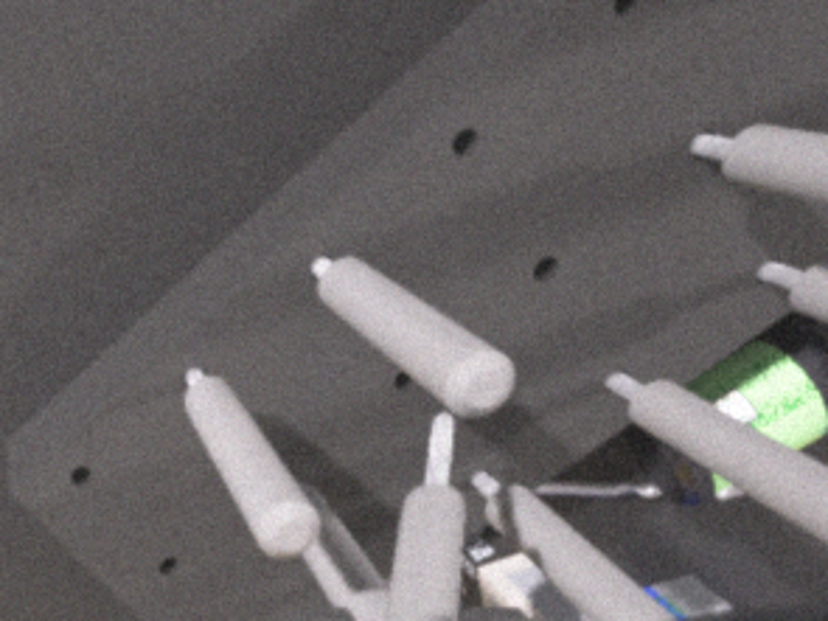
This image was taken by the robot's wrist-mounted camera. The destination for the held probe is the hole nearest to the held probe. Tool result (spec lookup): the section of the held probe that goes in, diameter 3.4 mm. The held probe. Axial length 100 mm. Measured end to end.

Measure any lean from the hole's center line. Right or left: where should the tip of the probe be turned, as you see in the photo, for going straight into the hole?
left
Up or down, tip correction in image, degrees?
Down 5°
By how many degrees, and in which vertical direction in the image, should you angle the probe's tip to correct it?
5° down
